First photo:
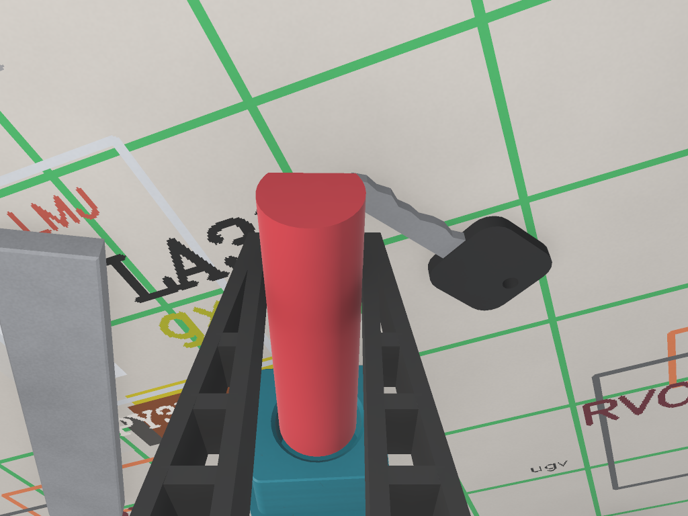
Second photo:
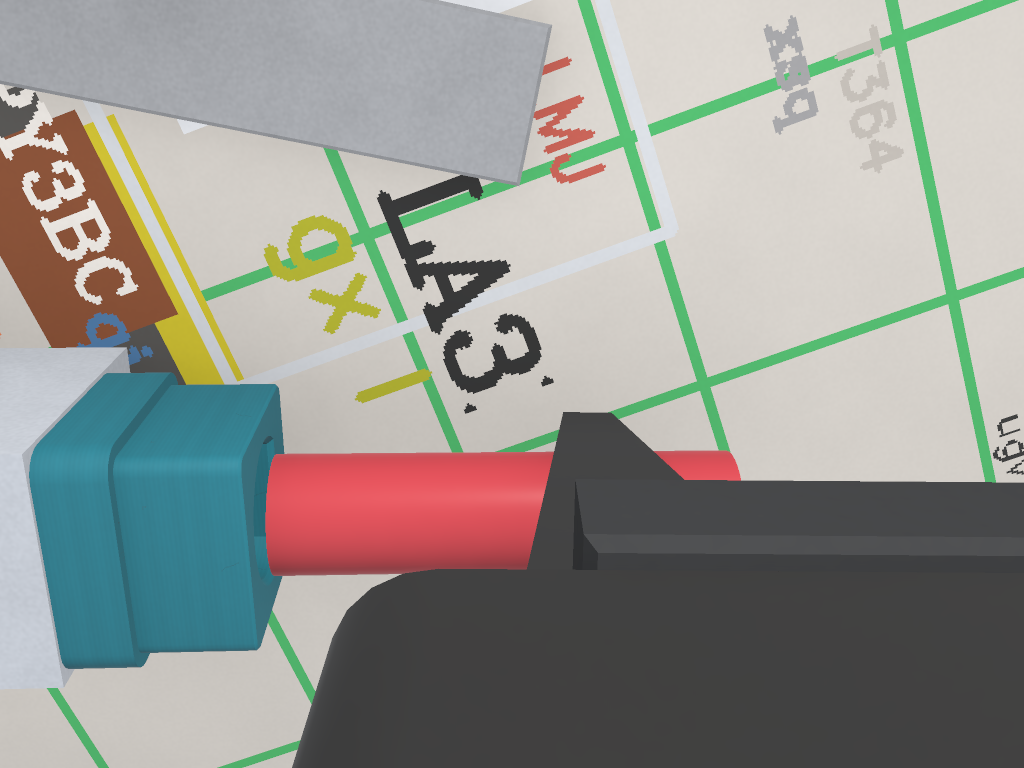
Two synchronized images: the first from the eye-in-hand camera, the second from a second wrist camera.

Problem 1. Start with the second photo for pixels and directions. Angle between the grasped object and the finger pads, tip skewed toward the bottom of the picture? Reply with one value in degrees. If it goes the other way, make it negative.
-1

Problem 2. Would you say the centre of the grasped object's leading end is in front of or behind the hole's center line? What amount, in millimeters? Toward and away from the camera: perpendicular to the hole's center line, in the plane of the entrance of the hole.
1.4 mm in front

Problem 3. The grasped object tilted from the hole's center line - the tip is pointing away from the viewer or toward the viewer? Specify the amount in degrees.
1° toward

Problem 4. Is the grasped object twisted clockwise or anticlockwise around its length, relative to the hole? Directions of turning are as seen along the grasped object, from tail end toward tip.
clockwise
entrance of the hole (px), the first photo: [318, 418]
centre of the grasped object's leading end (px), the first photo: [317, 421]
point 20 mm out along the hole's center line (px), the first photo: [315, 371]
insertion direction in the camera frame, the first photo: [0.00, 0.71, 0.71]
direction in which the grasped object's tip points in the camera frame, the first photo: [-0.01, 0.72, 0.69]
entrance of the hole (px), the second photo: [269, 510]
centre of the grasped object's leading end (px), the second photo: [276, 514]
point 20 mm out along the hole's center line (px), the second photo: [397, 508]
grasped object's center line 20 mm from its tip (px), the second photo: [405, 512]
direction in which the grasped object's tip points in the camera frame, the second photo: [-1.00, 0.00, -0.07]
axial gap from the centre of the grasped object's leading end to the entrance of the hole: 1.4 mm
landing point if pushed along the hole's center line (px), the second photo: [267, 514]
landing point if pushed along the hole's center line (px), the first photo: [318, 424]

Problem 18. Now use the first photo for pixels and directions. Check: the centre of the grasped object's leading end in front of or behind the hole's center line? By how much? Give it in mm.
1.6 mm in front
